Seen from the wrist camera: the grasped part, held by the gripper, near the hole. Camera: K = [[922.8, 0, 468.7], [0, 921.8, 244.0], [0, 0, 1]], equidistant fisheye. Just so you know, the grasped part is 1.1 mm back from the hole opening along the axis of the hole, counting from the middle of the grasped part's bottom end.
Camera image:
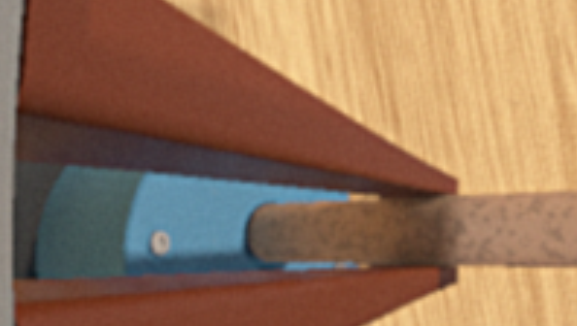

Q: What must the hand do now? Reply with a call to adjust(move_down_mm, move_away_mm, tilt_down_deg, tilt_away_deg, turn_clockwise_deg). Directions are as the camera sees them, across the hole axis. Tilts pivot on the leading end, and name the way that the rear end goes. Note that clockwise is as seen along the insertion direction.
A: adjust(1.0, 0.7, 0, 0, 0)
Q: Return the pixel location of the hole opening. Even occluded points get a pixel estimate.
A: (270, 237)
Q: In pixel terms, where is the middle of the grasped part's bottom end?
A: (271, 233)
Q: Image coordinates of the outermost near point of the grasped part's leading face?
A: (248, 233)
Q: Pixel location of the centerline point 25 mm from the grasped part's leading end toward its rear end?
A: (348, 231)
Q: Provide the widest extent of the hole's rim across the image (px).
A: 71
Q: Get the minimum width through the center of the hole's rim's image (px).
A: 54
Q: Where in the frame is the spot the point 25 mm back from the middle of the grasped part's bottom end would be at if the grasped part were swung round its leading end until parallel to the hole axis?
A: (348, 231)
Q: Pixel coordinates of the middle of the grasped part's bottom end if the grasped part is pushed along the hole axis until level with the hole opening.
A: (268, 233)
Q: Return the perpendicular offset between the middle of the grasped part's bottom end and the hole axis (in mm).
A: 1.2
